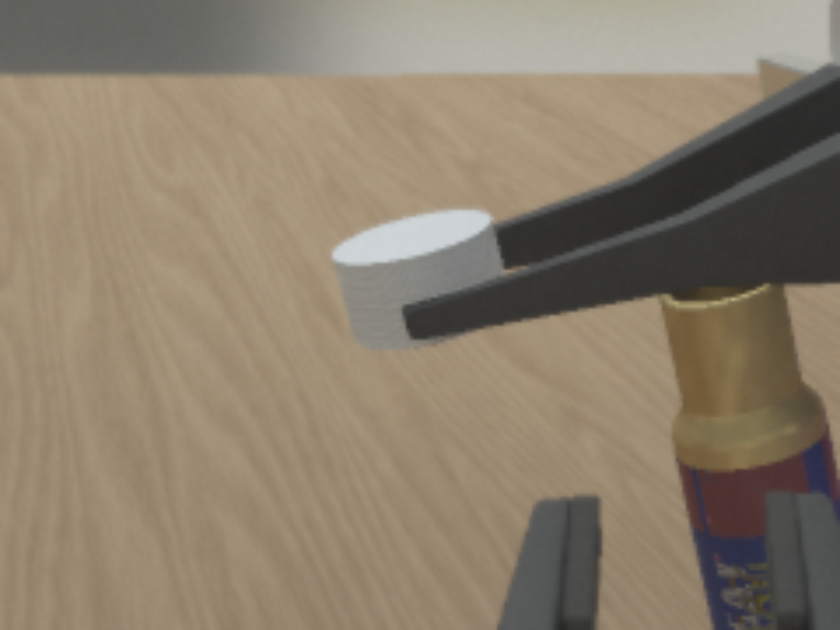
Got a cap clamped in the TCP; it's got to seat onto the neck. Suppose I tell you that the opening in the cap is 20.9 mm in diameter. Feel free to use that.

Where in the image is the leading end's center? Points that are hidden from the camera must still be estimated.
[433, 320]

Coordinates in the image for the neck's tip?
[720, 285]

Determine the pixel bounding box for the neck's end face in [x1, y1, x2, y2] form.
[659, 263, 781, 307]

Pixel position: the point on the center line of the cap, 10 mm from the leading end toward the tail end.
[417, 257]

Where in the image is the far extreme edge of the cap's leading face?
[434, 297]

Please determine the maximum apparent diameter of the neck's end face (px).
124

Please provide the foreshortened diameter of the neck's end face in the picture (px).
36

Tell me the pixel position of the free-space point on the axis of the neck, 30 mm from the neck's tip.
[682, 99]

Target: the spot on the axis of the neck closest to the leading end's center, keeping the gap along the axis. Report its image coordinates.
[712, 244]

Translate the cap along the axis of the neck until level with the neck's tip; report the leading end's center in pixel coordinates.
[444, 362]

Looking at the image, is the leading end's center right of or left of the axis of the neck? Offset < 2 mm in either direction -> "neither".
left

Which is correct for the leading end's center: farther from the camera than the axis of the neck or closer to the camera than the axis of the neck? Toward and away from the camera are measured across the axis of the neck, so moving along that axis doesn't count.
closer

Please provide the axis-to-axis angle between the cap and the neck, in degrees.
1.0
